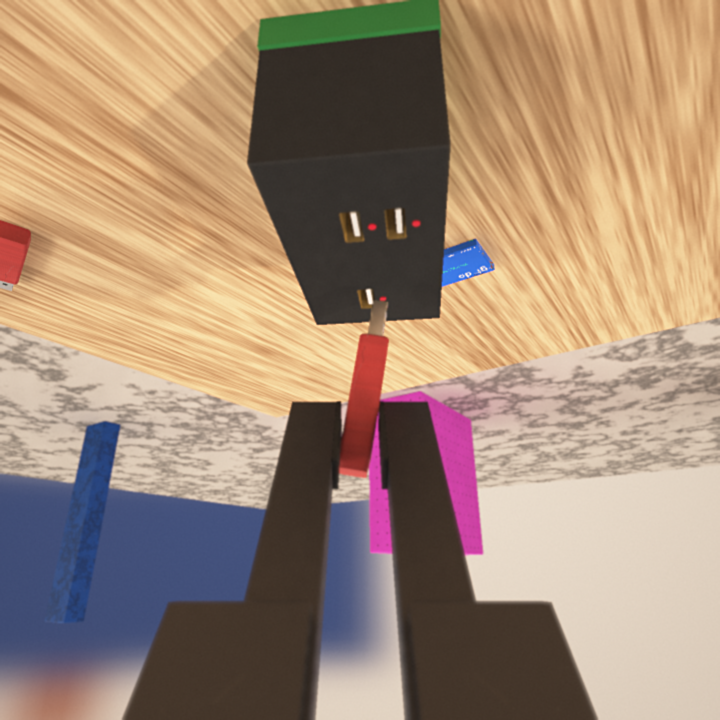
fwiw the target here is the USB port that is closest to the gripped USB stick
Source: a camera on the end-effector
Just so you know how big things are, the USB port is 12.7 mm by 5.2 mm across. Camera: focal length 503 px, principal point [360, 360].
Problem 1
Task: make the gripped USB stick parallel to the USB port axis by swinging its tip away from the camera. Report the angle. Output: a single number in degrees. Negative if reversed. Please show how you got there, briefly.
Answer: If it were straight, the gripped USB stick would be seen about 61° from end-on
It's seen about 64° from end-on
Its tail end leans 64 - 61 = 3° away from the camera, so its tip points toward the camera
Answer: 3

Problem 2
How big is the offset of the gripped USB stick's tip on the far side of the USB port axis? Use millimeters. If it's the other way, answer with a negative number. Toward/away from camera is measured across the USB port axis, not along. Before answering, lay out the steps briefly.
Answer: Tip at [379, 308], USB port at [367, 299]
Gap along the axis ≈ 9.1 mm
Pushed straight in, it lands at [379, 283]
Its miss has a component of 15.2 px toward the camera
Scale that way ≈ 1.57 px/mm
Offset = 15.2 / 1.57 = 9.7 mm
Answer: -9.7

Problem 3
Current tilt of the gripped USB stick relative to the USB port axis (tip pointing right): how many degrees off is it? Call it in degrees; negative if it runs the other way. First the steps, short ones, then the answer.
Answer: Tip at [379, 308]
50 mm back along its center line: [353, 467]
If it were straight, that would be at [383, 468]
The difference has a component of 30.0 px left
At about 3.61 px/mm, that's 30.0 / 3.61 = 8.3 mm
Its tail end leans asin(8.3 / 50) = 10° that way, so its tip points right
Answer: 10
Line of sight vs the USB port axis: 60 degrees
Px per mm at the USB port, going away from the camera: 1.5
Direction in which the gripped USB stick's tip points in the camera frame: [0.16, -0.92, 0.34]
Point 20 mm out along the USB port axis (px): [367, 353]
